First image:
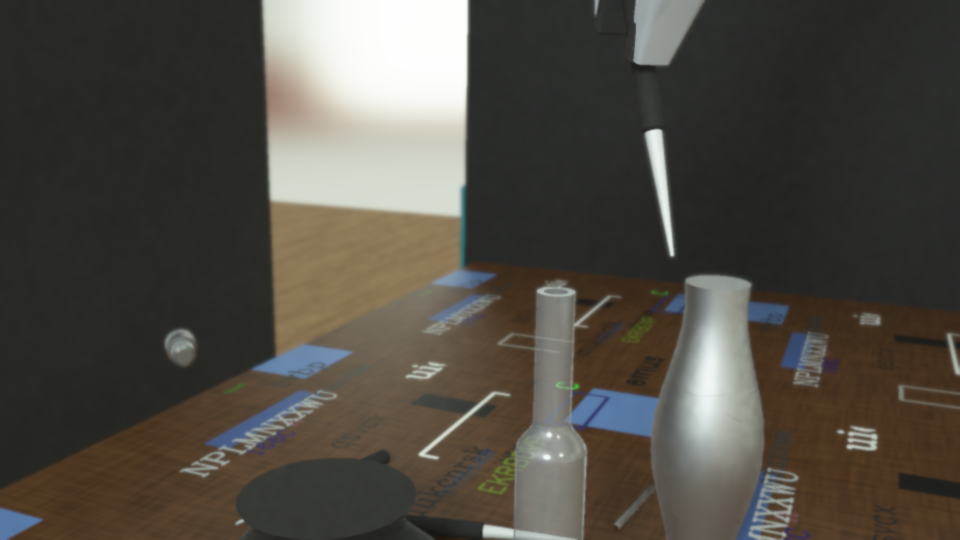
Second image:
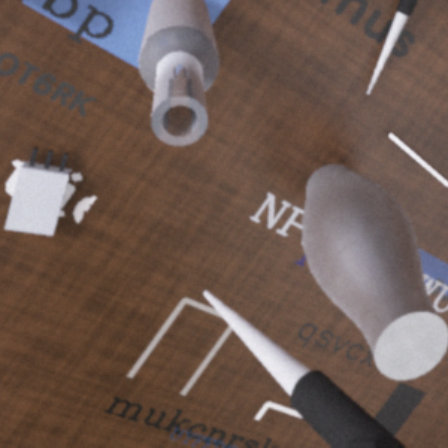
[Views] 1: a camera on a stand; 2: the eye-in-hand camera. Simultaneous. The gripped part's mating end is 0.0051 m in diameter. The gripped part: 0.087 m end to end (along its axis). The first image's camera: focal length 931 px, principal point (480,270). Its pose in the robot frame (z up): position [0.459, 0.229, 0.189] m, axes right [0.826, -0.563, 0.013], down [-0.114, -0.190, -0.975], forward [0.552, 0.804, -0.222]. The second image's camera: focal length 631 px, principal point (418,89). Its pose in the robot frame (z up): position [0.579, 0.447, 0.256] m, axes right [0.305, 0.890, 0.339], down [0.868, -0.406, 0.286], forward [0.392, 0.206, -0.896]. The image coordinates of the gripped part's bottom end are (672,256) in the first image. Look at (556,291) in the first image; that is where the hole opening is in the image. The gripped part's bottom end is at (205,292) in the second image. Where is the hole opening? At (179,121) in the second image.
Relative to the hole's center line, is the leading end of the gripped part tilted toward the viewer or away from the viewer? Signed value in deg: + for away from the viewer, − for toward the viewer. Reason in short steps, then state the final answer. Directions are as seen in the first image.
If it were straight, the gripped part would be seen about 78° from end-on
It's seen about 99° from end-on
Its tail end leans 99 - 78 = 21° away from the viewer, so its leading end points toward the viewer
Answer: -21
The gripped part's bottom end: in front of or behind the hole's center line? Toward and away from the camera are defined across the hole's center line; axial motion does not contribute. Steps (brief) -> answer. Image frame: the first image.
The first image: leading end at (672,256), hole at (556,291)
The second image: leading end at (205,292), hole at (179,121)
Let g be the gap along the axis, d the offset away from the first image's camera, and s the offset to the right in the first image
s ≈ 32.4 mm
In the first image it looks 11.5 mm out along the axis: 0.97 g + 0.24 d - 0.02 s = 11.5
In the second image it looks 5.1 mm across the axis (right is positive): 0.95 d - 0.31 s = 5.1
Solving: g = 8.6 mm, d = 15.9 mm
Answer: behind
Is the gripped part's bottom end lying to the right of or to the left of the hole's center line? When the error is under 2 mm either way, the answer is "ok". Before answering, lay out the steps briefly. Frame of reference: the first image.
Leading end at (672,256), hole at (556,291)
Gap along the axis ≈ 8.4 mm
Pushed straight in, it lands at (670,284)
Its miss has a component of 113.9 px to the right
Scale that way ≈ 3.51 px/mm
Offset = 113.9 / 3.51 = 32.5 mm
Answer: right
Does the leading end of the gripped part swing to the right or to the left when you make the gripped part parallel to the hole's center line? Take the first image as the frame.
left
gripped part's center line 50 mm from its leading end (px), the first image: (647,93)
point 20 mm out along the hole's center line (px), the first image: (558,221)
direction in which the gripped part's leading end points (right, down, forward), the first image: [0.12, 0.98, -0.16]
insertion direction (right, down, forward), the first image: [-0.01, 0.98, 0.22]
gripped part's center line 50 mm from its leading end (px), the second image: (348,428)
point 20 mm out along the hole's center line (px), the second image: (179,158)
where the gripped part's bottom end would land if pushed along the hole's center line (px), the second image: (204,271)
